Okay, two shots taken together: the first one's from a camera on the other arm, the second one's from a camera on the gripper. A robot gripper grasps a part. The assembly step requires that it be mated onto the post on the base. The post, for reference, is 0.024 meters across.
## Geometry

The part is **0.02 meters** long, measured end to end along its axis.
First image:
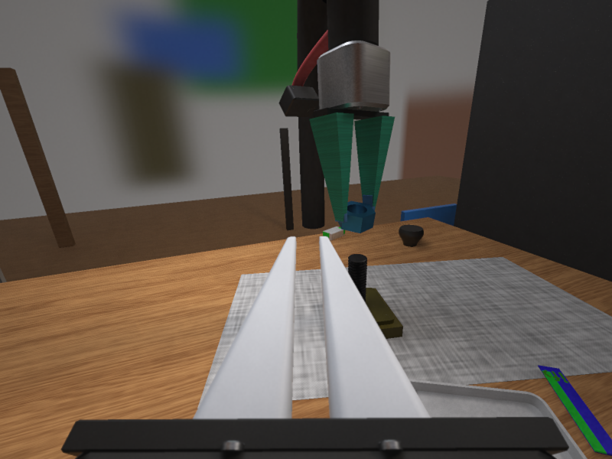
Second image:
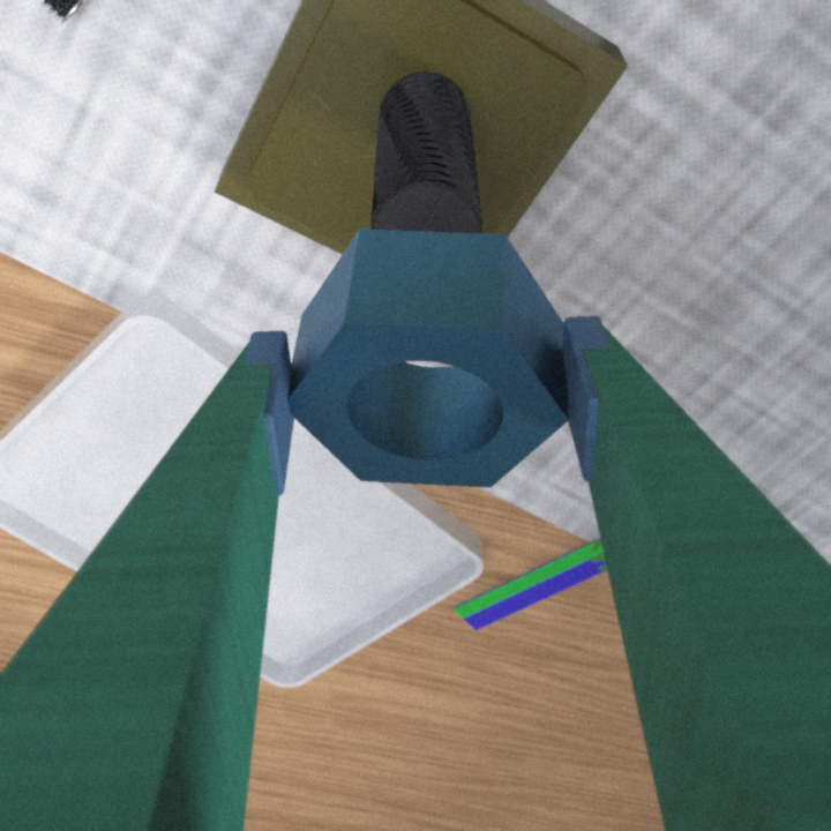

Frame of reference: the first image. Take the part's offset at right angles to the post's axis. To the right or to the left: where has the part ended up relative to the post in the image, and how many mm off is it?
To the left, 4.8 mm

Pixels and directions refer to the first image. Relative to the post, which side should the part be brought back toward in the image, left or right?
Right

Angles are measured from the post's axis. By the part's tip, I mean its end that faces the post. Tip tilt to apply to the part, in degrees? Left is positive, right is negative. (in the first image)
-6°

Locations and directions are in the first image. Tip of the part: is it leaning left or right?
Left.

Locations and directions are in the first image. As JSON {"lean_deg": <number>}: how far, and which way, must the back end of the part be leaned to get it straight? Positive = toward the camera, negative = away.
{"lean_deg": -11}

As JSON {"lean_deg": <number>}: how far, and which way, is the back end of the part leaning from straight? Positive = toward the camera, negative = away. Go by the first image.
{"lean_deg": 11}

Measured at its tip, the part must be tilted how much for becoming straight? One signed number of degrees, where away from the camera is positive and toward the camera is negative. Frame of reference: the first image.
-11°

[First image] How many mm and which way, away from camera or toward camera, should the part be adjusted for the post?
5.3 mm toward the camera.

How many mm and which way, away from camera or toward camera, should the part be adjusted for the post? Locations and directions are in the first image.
5.3 mm toward the camera.

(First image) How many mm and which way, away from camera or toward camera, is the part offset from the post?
5.3 mm away from the camera.
